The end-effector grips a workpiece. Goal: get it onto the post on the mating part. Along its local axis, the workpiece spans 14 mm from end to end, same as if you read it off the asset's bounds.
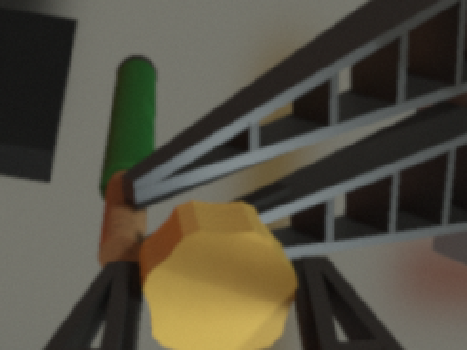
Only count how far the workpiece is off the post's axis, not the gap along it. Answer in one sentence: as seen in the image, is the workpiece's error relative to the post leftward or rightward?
Its error is rightward.
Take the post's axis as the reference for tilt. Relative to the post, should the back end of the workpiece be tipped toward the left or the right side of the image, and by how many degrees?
Toward the left side, 3.6 degrees
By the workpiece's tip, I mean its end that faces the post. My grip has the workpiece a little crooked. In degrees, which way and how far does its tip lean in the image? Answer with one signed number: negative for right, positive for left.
3.6°
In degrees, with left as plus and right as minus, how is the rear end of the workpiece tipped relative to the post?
-3.6°
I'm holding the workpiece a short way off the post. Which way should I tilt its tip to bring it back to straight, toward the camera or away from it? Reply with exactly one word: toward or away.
toward
